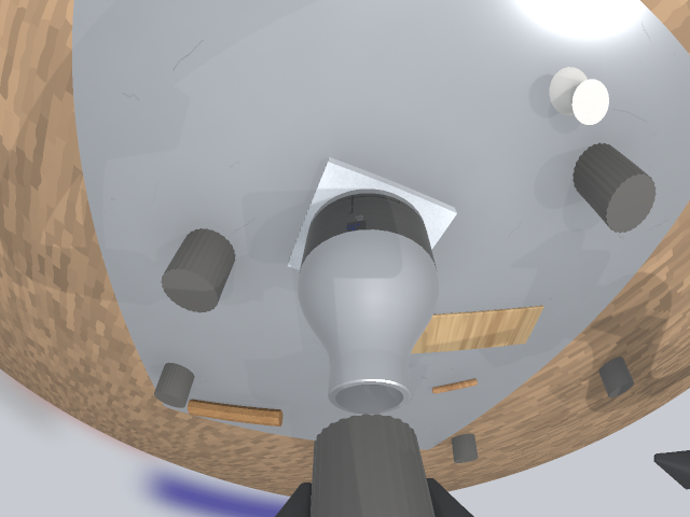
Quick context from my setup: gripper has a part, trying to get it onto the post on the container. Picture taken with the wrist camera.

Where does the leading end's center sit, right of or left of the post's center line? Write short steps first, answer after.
Leading end at [365, 446], post at [369, 399]
Gap along the axis ≈ 14.7 mm
Pushed straight on, it lands at [366, 404]
Its miss has a component of 3.3 px left
Scale that way ≈ 3.16 px/mm
Offset = 3.3 / 3.16 = 1.0 mm
Final answer: left
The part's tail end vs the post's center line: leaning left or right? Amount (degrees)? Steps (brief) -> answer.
Leading end at [365, 446]
20 mm back along its center line: [370, 503]
If it were straight, that would be at [364, 509]
The difference has a component of 5.8 px right
At about 3.73 px/mm, that's 5.8 / 3.73 = 1.6 mm
Its tail end leans asin(1.6 / 20) = 5° that way, so its leading end points left
Final answer: right, 5 deg
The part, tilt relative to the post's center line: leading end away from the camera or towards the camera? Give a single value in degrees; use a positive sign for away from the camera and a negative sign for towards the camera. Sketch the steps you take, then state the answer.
If it were straight, the part would be seen about 73° from end-on
It's seen about 54° from end-on
Its tail end leans 73 - 54 = 19° towards the camera, so its leading end points away from the camera
Final answer: 19
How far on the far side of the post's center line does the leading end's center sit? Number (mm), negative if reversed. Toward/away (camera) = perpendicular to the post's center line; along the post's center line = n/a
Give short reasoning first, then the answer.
Leading end at [365, 446], post at [369, 399]
Gap along the axis ≈ 14.7 mm
Pushed straight on, it lands at [366, 404]
Its miss has a component of 4.7 px away from the camera
Scale that way ≈ 1.26 px/mm
Offset = 4.7 / 1.26 = 3.7 mm
Final answer: 3.7
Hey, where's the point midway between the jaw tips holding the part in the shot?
[368, 485]
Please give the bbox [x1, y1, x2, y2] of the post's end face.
[329, 381, 409, 414]
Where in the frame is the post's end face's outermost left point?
[329, 399]
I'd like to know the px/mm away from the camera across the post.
1.3
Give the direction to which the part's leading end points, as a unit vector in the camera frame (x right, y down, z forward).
[-0.02, -0.36, 0.93]
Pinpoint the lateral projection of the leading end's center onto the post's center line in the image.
[369, 443]
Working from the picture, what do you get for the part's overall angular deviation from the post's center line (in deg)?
20 deg
